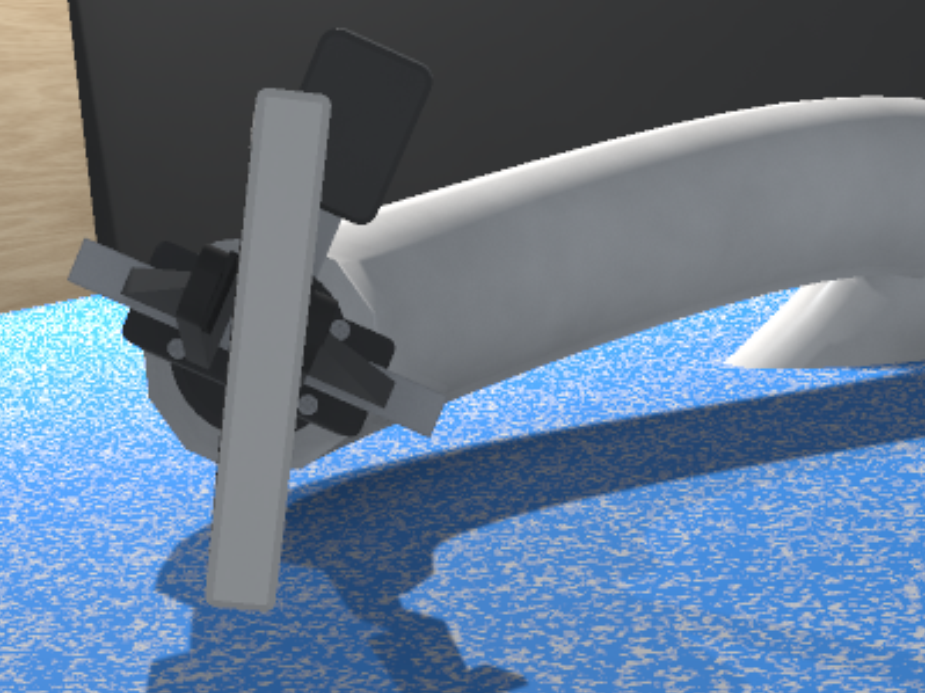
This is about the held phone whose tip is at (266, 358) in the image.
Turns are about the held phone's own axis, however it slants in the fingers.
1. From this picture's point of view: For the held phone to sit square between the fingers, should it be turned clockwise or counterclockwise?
clockwise
